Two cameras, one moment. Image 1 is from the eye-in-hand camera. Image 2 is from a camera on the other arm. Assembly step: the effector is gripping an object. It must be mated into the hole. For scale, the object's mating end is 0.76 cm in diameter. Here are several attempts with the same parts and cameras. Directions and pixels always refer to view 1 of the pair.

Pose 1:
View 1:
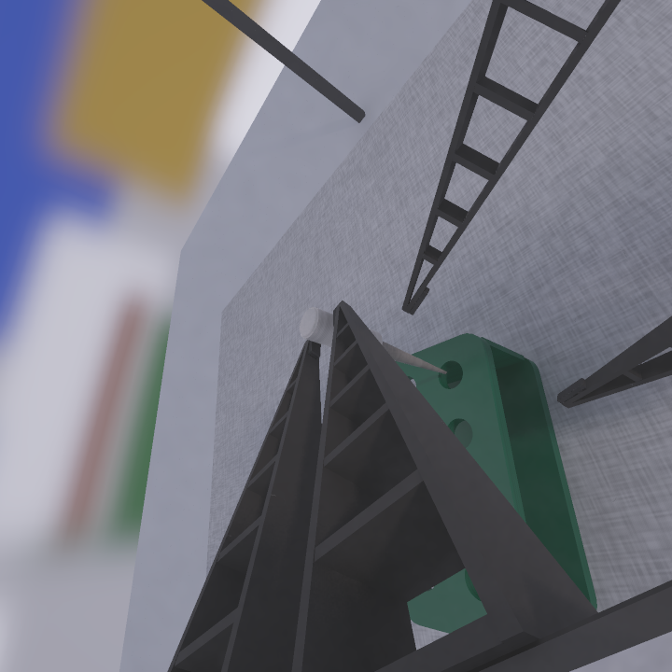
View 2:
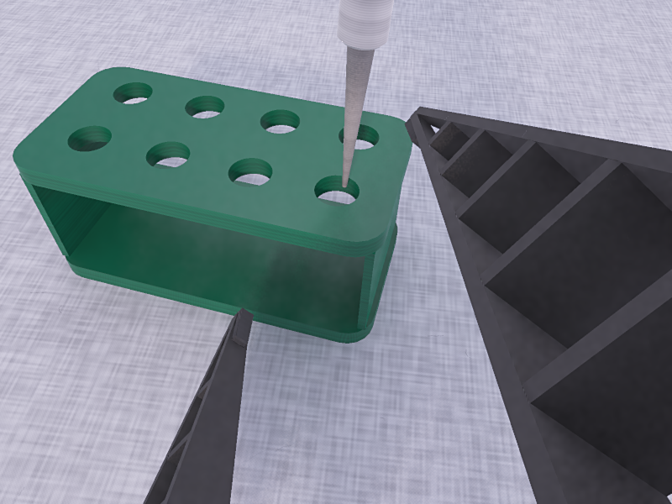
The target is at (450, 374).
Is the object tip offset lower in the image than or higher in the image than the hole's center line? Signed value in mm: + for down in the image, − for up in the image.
-0.3
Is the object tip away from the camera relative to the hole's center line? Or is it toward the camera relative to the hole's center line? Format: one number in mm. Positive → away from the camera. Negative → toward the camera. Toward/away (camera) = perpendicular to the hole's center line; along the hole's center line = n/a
3.1
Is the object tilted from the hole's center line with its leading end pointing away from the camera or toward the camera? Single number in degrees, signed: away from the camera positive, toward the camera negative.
-2
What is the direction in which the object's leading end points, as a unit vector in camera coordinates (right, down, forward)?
[0.79, 0.28, 0.54]

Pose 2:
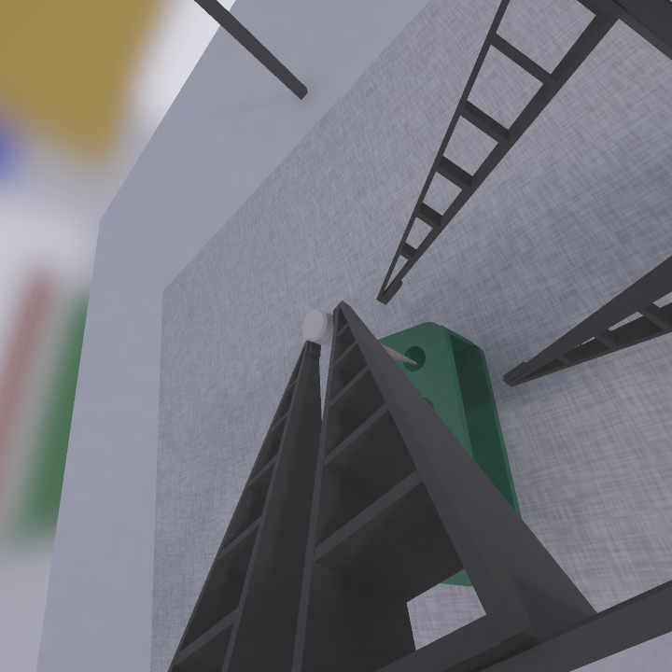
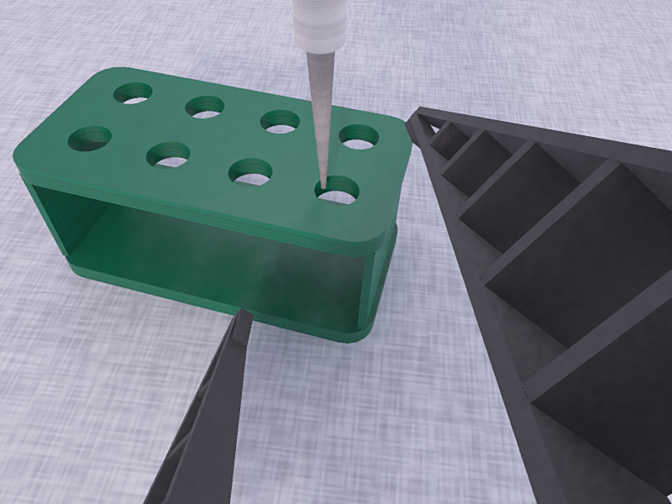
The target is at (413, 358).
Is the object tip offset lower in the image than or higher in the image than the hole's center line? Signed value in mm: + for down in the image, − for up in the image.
2.2
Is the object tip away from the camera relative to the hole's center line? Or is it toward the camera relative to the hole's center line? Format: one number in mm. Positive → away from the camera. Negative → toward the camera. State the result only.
-3.8
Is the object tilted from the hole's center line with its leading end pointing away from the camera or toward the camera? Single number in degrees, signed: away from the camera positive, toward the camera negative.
3
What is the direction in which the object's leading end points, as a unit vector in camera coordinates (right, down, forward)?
[0.63, 0.23, 0.74]

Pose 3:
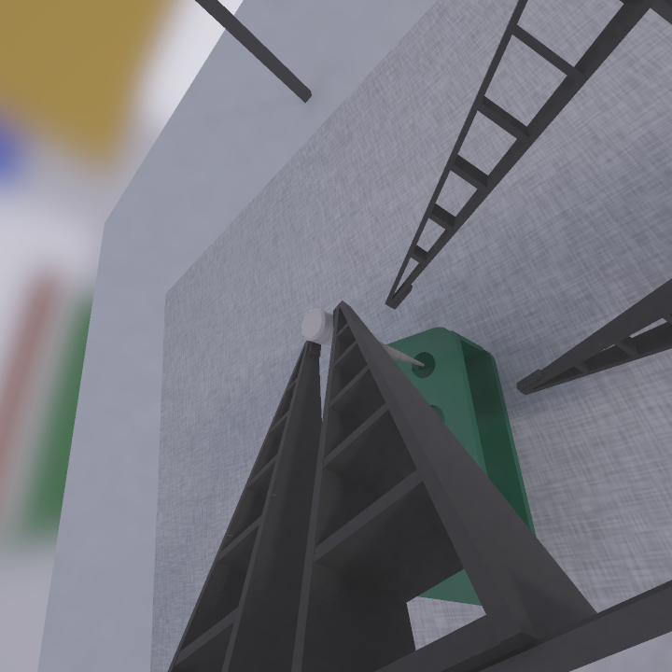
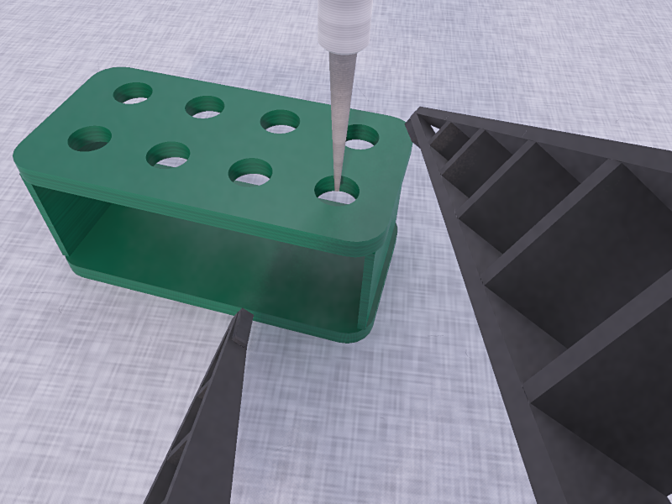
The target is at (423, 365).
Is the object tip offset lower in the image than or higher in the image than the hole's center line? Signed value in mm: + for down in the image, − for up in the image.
0.0
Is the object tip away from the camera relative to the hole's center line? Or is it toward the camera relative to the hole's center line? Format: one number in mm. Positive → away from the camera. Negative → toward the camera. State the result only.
0.0
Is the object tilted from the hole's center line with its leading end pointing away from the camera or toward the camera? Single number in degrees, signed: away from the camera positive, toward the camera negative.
0
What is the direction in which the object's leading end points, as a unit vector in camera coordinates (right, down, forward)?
[0.67, 0.23, 0.70]

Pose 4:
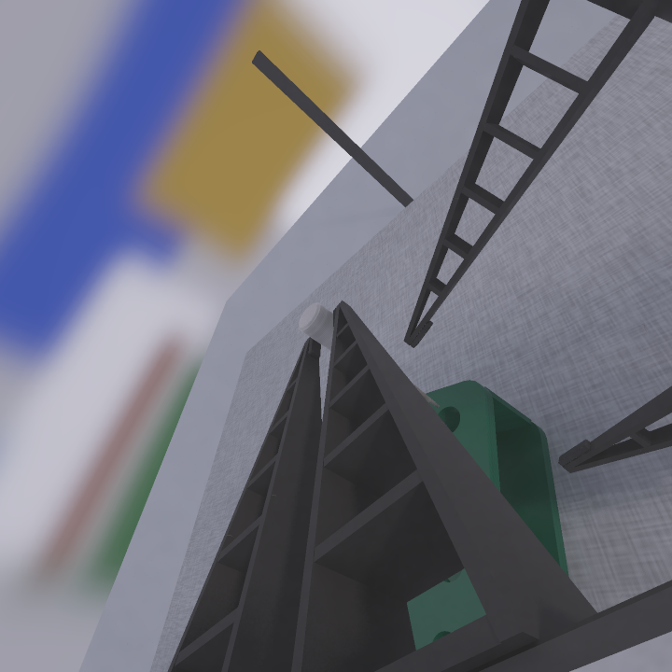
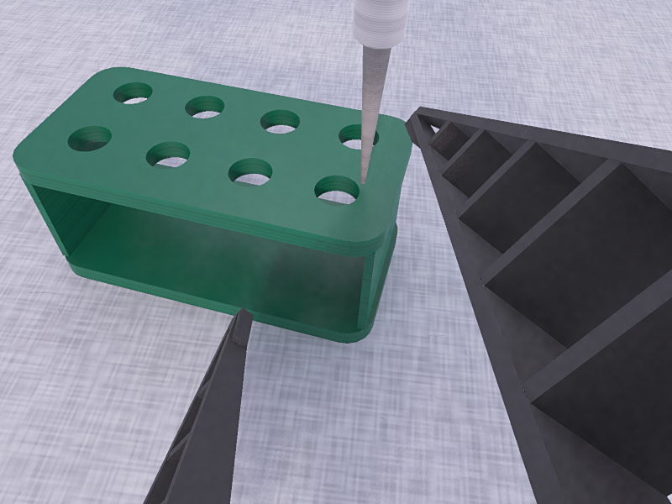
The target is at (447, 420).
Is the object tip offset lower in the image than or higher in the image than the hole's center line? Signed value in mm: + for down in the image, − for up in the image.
-3.6
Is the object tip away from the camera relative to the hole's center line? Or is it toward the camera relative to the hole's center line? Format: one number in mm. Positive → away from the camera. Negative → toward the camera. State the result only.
7.7
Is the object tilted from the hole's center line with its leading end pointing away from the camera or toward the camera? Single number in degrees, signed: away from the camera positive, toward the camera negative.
1
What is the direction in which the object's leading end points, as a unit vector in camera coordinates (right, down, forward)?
[0.73, 0.50, 0.46]

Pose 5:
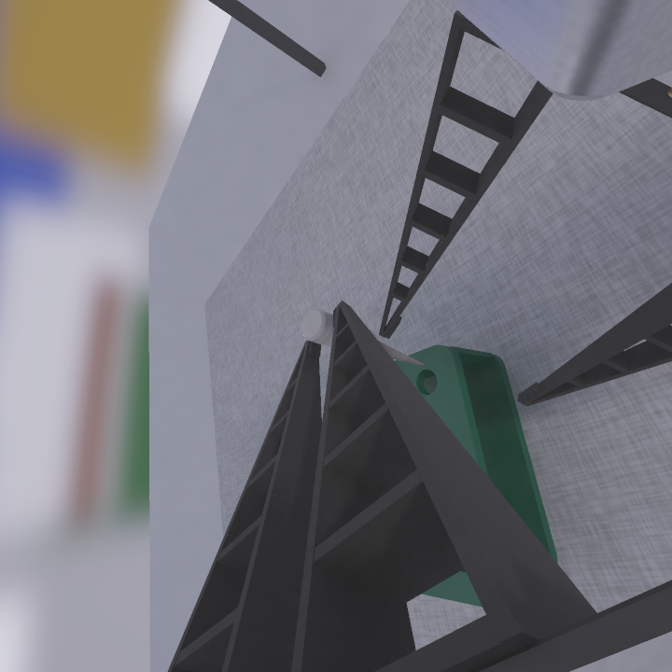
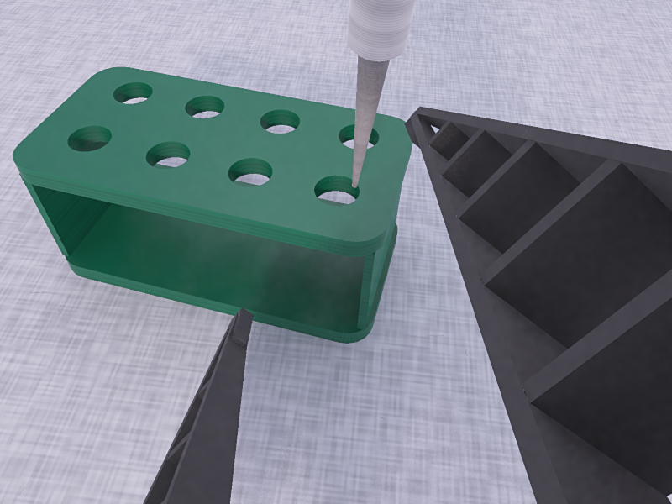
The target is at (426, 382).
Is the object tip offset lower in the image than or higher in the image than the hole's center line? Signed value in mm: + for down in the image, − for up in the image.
-9.3
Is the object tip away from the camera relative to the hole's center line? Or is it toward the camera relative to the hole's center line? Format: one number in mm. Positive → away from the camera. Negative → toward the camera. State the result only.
-5.0
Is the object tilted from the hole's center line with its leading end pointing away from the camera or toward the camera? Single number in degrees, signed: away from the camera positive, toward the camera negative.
7
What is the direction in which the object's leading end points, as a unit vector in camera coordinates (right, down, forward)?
[0.67, 0.23, 0.70]
